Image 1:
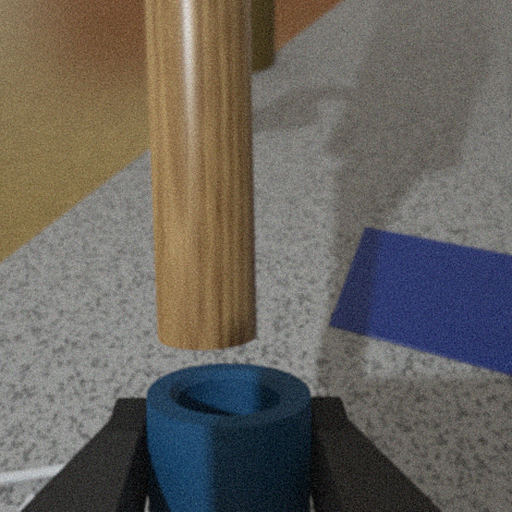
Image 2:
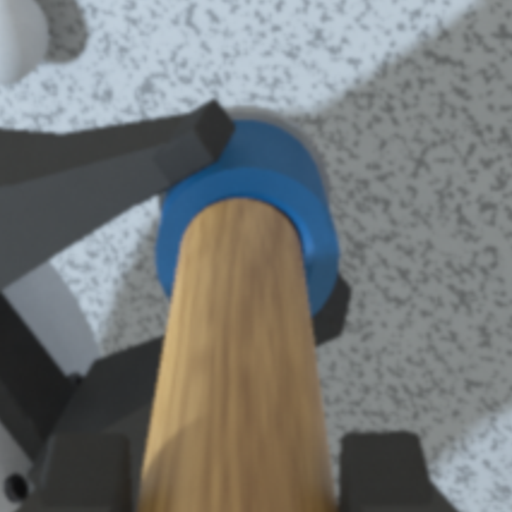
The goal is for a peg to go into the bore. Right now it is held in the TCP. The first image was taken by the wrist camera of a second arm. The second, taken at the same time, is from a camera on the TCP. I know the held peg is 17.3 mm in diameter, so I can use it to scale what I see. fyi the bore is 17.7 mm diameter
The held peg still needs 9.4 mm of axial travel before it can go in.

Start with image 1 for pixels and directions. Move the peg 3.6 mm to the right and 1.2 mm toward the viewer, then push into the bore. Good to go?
Yes. It's already straight, so go ahead.
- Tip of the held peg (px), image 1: (207, 334)
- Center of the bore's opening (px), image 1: (228, 389)
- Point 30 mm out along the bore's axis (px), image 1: (227, 216)
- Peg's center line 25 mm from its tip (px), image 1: (203, 190)
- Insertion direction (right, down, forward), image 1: [0.01, 1.00, 0.07]
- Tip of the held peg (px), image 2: (240, 256)
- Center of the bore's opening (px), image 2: (247, 256)
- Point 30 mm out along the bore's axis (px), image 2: (251, 343)
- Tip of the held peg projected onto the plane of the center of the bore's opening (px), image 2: (239, 233)
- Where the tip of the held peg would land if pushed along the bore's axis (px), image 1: (208, 387)
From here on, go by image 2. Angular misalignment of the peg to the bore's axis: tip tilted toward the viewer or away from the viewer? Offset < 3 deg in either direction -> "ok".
ok
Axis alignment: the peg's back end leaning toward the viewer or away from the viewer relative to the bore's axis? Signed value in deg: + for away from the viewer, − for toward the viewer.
-1
